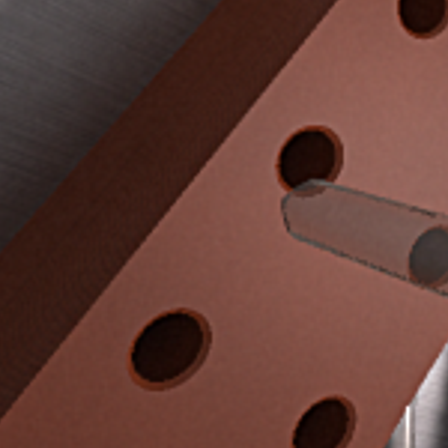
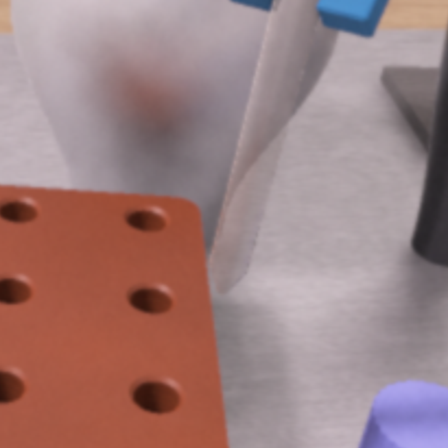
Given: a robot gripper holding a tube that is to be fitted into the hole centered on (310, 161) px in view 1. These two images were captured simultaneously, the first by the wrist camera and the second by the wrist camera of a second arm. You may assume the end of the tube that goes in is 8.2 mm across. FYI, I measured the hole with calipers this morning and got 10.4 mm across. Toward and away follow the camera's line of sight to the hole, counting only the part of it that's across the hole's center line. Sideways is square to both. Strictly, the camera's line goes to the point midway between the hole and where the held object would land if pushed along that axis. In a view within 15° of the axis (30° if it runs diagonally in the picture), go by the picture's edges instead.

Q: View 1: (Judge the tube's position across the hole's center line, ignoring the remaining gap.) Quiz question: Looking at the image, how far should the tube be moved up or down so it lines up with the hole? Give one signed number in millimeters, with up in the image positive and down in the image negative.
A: +6.8 mm

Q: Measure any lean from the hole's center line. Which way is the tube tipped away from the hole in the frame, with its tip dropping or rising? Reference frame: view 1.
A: dropping

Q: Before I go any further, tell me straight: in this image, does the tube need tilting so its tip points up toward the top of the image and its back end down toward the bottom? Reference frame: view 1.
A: Yes

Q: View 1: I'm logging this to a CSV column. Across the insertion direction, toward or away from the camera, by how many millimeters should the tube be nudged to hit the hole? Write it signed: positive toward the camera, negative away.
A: -13.0

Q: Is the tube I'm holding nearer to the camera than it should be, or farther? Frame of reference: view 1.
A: It's nearer than it should be.
